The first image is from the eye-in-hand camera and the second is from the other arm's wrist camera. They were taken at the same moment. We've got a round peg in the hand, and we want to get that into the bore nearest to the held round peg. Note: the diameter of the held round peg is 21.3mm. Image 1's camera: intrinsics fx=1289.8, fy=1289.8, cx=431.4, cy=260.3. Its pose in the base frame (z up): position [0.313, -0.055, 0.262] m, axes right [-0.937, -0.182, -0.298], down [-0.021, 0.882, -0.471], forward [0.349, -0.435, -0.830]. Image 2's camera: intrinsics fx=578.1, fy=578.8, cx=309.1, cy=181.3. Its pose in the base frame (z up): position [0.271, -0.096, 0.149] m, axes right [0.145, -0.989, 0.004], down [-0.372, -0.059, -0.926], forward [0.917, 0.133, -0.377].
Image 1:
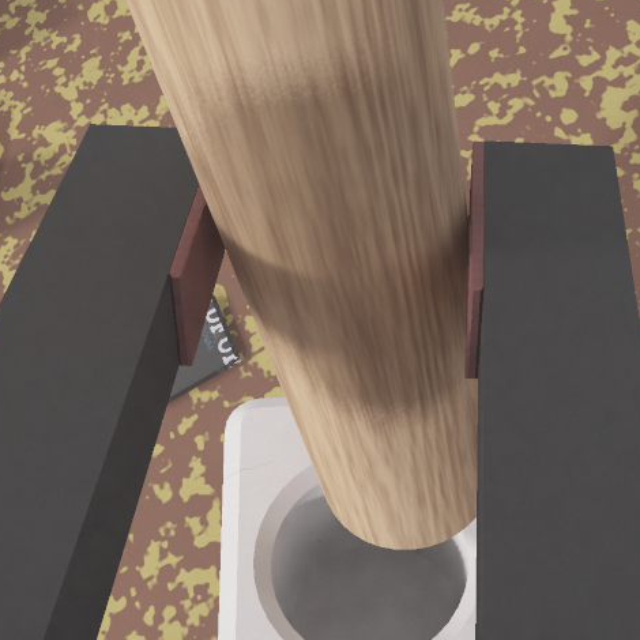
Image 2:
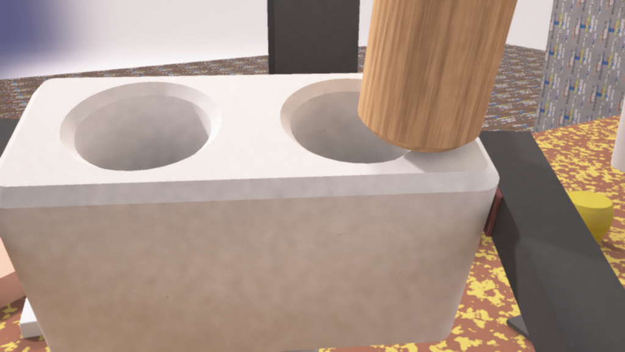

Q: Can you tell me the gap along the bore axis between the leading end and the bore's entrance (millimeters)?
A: 1 mm
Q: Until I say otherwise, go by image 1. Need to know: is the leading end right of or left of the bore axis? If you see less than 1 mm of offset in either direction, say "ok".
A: Right
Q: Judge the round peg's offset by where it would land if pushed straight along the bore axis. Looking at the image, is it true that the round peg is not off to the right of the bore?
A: No
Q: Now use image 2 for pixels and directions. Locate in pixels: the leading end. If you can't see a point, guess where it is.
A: [416, 126]
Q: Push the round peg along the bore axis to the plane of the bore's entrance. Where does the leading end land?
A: [415, 132]
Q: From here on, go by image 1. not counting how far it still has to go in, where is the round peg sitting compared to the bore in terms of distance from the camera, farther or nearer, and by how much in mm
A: farther, 10 mm
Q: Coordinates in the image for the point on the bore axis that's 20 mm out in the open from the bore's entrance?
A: [363, 497]
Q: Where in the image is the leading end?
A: [410, 472]
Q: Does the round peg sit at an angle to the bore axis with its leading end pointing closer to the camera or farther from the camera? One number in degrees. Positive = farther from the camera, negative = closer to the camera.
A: -3
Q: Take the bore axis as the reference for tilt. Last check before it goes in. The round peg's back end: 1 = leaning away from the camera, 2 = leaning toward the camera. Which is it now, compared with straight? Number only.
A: 1
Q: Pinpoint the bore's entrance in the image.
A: [369, 556]
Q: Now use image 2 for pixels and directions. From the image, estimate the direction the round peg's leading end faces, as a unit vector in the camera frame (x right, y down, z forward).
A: [-0.08, 0.83, 0.56]
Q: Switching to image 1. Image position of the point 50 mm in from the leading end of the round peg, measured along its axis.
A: [352, 243]
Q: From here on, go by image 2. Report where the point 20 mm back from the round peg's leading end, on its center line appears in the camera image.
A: [440, 14]
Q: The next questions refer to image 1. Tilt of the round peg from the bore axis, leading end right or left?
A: Right
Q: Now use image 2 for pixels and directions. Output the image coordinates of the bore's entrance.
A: [355, 116]
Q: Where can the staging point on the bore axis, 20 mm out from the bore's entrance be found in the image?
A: [366, 11]
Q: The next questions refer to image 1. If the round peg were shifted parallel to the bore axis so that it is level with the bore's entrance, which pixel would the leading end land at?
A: [410, 475]
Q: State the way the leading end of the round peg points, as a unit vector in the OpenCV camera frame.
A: [0.09, 0.55, 0.83]
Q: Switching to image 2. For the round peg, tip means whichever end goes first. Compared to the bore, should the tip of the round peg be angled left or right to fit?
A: Right.
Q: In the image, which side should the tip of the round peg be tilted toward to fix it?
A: Right
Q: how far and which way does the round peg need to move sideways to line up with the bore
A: 11 mm left
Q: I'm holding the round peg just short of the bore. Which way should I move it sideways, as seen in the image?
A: Left.
